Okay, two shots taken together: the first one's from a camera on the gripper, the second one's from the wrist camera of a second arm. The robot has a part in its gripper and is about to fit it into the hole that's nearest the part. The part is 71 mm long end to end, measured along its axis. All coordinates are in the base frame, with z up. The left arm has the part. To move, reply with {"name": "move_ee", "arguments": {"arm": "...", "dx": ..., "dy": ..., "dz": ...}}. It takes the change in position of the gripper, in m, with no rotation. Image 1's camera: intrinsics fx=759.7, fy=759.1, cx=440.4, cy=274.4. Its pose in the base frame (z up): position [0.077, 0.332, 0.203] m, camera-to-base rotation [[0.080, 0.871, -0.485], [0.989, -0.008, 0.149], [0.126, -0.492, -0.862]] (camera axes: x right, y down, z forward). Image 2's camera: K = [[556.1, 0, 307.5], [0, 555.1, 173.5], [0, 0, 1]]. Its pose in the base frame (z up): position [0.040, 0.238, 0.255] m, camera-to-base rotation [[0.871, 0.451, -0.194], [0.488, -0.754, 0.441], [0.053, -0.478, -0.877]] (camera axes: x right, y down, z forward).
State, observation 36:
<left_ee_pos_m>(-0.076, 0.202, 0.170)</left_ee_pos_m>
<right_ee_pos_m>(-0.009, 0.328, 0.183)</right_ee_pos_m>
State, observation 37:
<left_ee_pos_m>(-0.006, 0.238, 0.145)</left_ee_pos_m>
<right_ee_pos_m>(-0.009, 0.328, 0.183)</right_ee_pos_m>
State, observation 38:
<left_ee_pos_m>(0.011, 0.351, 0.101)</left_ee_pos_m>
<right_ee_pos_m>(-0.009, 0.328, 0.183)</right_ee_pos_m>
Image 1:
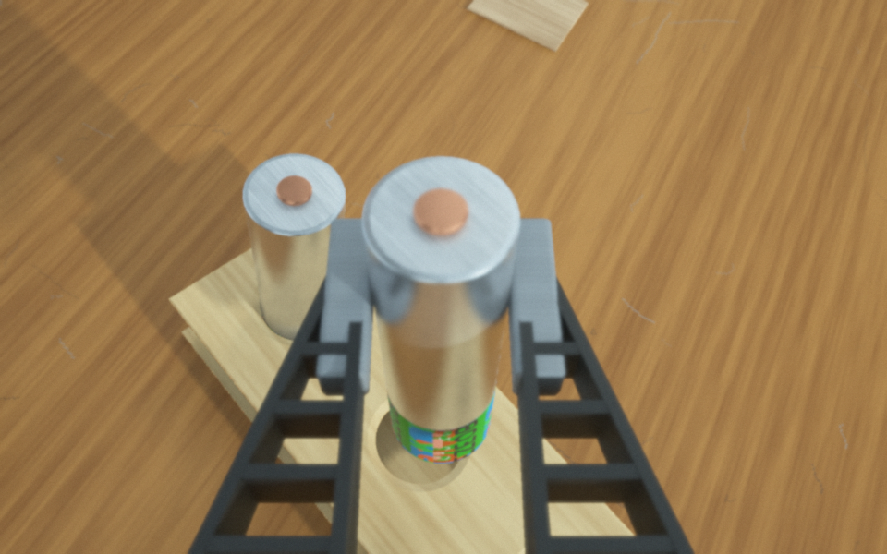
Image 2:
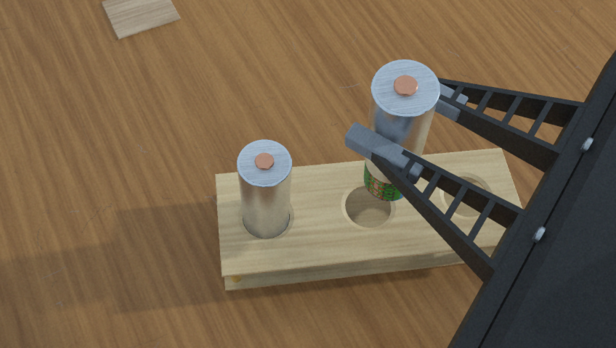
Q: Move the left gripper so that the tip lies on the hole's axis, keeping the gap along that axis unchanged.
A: {"name": "move_ee", "arguments": {"arm": "left", "dx": -0.004, "dy": -0.001, "dz": 0.000}}

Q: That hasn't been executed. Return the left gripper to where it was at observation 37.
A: {"name": "move_ee", "arguments": {"arm": "left", "dx": -0.017, "dy": -0.113, "dz": 0.044}}

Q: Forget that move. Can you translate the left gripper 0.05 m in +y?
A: {"name": "move_ee", "arguments": {"arm": "left", "dx": 0.000, "dy": 0.050, "dz": 0.000}}
